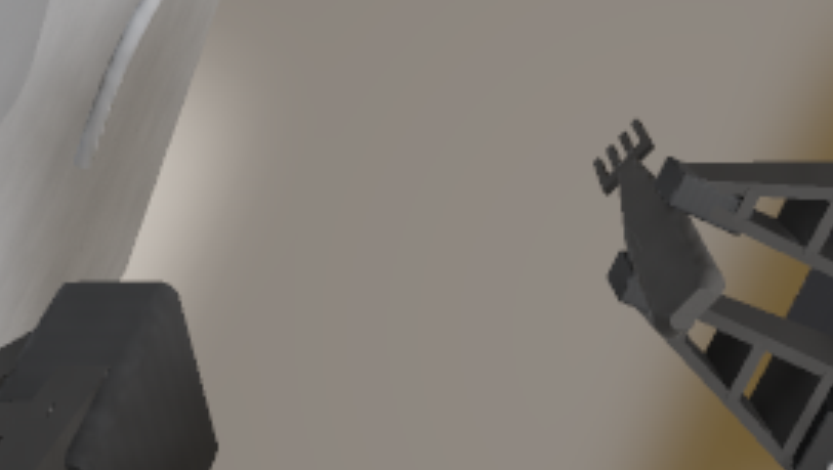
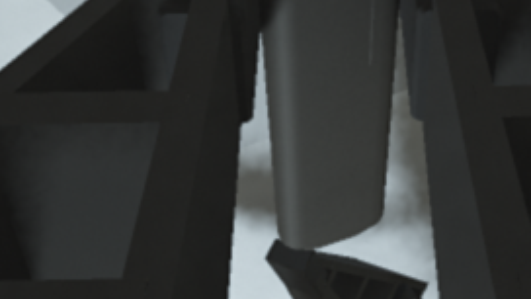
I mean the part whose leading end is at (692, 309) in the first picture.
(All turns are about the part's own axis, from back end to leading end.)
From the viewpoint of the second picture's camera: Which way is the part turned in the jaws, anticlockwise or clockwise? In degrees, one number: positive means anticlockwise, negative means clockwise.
18

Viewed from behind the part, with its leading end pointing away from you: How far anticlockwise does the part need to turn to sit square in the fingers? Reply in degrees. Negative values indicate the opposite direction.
-18
